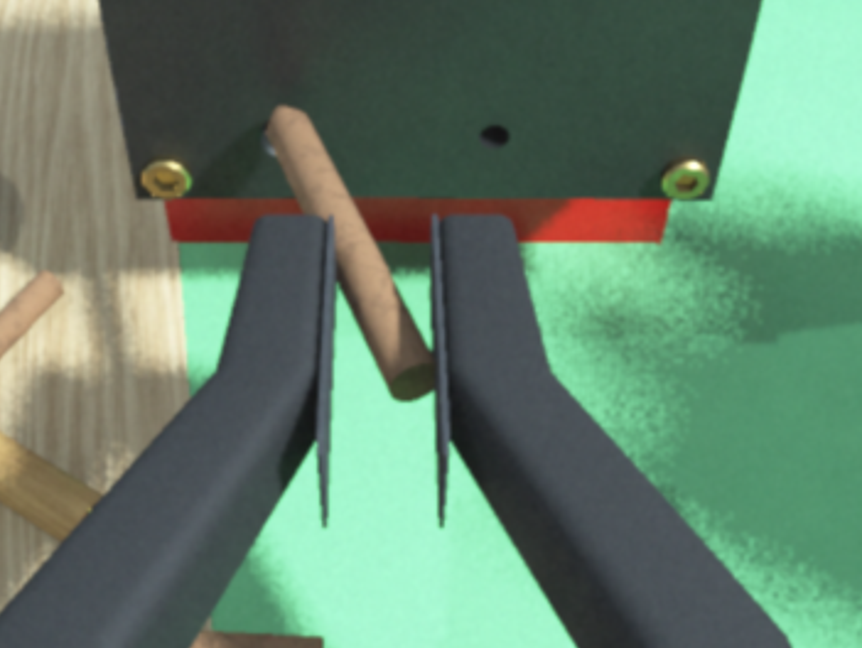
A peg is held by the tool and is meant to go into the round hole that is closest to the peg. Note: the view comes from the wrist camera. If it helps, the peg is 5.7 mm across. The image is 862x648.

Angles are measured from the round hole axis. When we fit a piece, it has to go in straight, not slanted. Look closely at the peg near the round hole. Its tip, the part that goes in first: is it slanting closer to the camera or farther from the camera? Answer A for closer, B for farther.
B
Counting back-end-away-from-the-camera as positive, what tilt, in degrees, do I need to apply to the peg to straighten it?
5 degrees
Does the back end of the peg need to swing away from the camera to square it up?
Yes
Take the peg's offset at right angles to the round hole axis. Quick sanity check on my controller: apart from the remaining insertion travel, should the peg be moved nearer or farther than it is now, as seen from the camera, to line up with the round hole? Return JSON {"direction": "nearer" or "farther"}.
{"direction": "farther"}
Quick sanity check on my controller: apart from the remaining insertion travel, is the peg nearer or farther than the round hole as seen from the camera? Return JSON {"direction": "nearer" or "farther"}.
{"direction": "nearer"}
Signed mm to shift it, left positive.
-0.8 mm
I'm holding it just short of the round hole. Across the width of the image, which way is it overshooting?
To the left.
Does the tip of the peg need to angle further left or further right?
Further right
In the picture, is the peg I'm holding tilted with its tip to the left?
Yes
